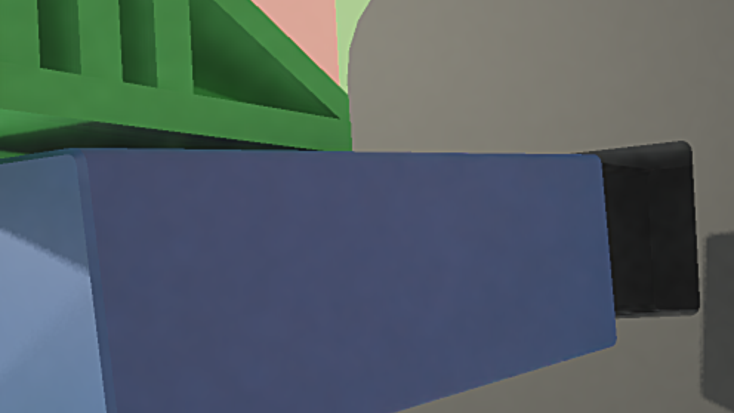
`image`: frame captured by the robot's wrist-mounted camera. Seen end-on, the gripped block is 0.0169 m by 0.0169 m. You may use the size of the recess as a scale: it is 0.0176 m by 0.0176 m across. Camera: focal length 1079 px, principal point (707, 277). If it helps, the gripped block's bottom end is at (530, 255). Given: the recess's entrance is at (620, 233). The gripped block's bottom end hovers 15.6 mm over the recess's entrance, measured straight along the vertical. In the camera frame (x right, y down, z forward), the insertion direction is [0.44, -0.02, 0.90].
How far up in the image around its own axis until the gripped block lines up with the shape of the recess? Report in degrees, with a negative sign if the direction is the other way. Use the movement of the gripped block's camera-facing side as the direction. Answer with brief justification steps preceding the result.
Across its leading end, its midline runs from (521, 162) to (539, 348)
Matched to the recess, that would run from (521, 162) to (539, 348)
So it's rolled about 0°
Answer: 0
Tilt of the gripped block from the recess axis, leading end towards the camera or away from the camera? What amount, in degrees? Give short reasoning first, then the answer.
Leading end at (530, 255)
30 mm back along its center line: (268, 291)
If it were straight, that would be at (262, 257)
The difference has a component of 4.5 px towards the camera
At about 11.01 px/mm, that's 4.5 / 11.01 = 0.4 mm
Its rear end leans asin(0.4 / 30) = 1° that way, so its leading end points away from the camera
Answer: Away, 1°
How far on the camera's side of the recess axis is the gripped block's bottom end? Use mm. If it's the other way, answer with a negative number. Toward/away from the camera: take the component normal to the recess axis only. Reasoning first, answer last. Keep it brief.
Leading end at (530, 255), recess at (620, 233)
Gap along the axis ≈ 15.6 mm
Pushed straight in, it lands at (618, 255)
Its miss has a component of 1.2 px away from the camera
Scale that way ≈ 8.35 px/mm
Offset = 1.2 / 8.35 = 0.1 mm
Answer: -0.1
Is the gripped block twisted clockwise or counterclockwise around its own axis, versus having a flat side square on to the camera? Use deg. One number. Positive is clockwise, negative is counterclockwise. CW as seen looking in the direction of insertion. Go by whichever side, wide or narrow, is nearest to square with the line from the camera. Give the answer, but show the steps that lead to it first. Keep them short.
Across its leading end, its midline runs from (521, 162) to (539, 348)
Square to the camera, that would run from (517, 163) to (543, 348)
So it's rolled about 3° clockwise
Answer: 3
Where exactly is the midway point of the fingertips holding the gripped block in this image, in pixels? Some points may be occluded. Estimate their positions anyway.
(274, 299)
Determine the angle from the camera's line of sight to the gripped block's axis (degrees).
35°
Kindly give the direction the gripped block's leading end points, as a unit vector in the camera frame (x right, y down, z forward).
[0.43, -0.10, 0.90]
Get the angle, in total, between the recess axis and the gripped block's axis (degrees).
4°
